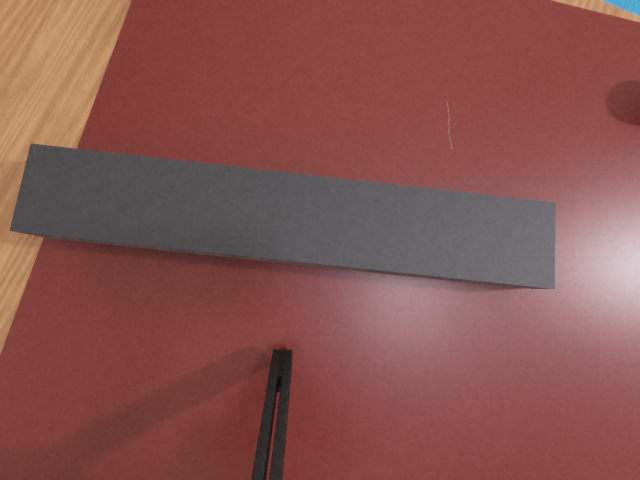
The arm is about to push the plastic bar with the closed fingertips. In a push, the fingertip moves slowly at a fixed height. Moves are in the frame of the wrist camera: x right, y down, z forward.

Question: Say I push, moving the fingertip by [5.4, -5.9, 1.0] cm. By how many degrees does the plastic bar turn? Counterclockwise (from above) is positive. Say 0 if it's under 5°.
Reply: 13
